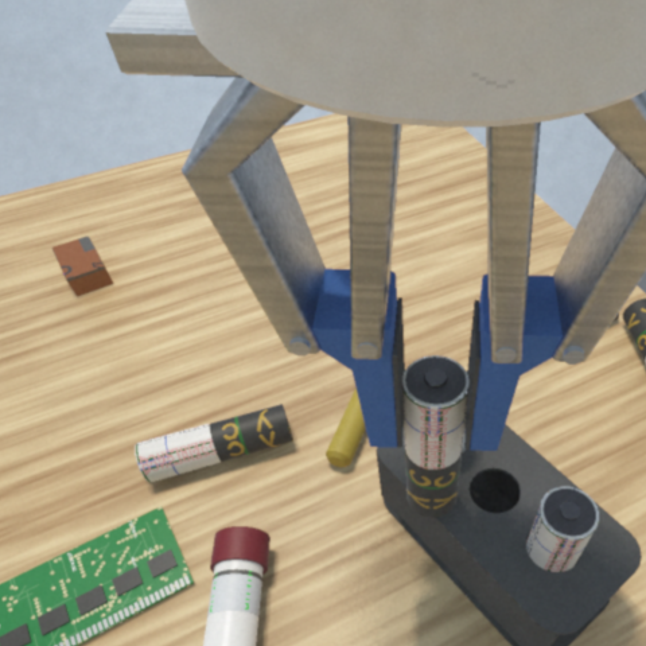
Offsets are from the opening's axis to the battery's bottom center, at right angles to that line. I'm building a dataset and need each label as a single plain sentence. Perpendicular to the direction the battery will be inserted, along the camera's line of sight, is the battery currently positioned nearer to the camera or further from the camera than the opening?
It is positioned nearer to the camera.

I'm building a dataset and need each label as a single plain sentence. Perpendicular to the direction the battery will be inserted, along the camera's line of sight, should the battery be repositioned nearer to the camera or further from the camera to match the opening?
It should be repositioned further from the camera.

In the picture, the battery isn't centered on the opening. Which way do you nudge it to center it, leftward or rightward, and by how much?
Rightward, 22.6 mm

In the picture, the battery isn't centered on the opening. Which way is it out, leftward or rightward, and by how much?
Leftward, 22.6 mm

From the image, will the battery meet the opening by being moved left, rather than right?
No
